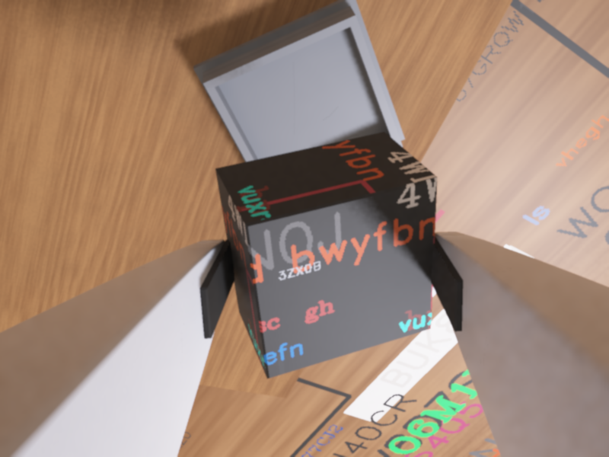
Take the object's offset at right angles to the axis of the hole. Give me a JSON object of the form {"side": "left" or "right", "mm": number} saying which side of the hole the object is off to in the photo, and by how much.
{"side": "left", "mm": 7}

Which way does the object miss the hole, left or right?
left

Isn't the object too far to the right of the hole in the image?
No

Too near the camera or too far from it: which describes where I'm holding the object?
Too far from it.

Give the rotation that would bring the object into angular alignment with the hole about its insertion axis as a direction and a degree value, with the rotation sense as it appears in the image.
anticlockwise 19 deg

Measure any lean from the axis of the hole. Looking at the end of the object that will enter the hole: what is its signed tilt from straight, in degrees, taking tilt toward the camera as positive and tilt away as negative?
-3°

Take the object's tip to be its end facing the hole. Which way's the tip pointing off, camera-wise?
Away from the camera.

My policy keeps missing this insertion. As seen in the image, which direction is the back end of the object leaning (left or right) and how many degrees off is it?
Right, 13 degrees

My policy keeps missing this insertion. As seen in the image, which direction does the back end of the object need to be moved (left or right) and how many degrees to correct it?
Left, 13 degrees

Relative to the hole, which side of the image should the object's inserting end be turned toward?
Right
